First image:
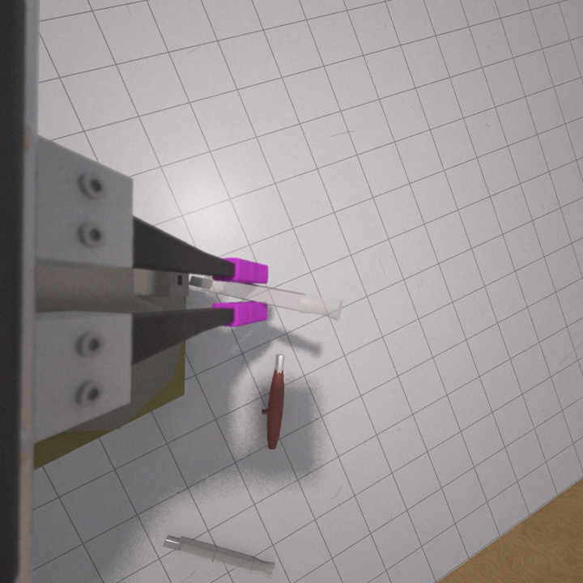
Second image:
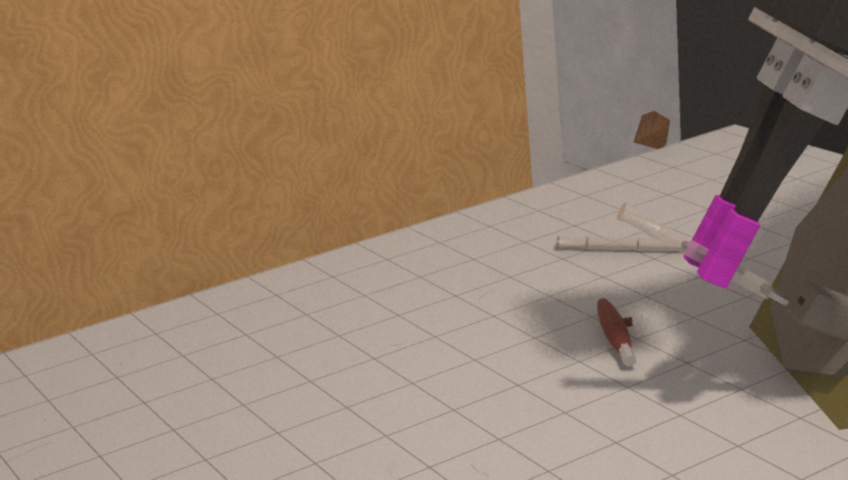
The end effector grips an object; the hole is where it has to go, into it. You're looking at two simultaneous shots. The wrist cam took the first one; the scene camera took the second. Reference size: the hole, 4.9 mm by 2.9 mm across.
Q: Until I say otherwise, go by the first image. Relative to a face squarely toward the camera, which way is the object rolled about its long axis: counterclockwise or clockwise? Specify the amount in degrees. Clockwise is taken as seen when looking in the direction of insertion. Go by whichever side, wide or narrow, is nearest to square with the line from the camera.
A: Unclear from this view: probably between 35° clockwise and 0°. A closer look or another angle would help.
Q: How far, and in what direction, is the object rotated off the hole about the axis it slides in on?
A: 14 degrees clockwise
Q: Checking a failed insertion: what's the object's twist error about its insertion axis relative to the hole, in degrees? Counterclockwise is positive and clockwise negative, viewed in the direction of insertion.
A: -14°
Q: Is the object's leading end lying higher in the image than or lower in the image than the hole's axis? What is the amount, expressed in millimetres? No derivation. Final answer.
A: 0 mm
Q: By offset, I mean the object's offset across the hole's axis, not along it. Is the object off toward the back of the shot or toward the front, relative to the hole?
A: Toward the back
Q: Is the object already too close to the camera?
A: No
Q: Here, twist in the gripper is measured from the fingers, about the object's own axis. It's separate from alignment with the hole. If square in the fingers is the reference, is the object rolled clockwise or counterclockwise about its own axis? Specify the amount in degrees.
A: Clockwise, 14°
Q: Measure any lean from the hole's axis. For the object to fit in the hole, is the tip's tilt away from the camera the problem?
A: Yes
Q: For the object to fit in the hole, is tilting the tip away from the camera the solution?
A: No
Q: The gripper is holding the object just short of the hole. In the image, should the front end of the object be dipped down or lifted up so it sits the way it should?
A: down
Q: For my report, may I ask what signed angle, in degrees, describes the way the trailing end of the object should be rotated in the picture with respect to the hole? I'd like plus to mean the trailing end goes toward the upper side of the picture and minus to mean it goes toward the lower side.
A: +9°
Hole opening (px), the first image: x=180, y=280
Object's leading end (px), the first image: x=191, y=280
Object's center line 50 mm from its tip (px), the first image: x=286, y=299
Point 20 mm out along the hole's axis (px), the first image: x=216, y=280
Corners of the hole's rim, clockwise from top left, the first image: x=177, y=274, x=182, y=275, x=182, y=285, x=177, y=285
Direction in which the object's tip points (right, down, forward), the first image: [-0.90, -0.17, 0.39]
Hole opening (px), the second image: x=801, y=300
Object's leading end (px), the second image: x=787, y=301
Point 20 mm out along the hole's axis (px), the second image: x=756, y=282
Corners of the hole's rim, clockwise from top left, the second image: x=800, y=294, x=805, y=299, x=801, y=306, x=796, y=301
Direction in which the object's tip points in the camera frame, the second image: [0.88, 0.46, 0.14]
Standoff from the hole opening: 5 mm
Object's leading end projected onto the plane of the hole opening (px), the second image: x=798, y=305
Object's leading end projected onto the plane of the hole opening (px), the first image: x=183, y=280
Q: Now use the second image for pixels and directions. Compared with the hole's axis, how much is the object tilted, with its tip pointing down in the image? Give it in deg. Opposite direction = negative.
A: 6
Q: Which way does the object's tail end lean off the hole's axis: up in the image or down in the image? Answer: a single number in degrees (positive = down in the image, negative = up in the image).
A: -6
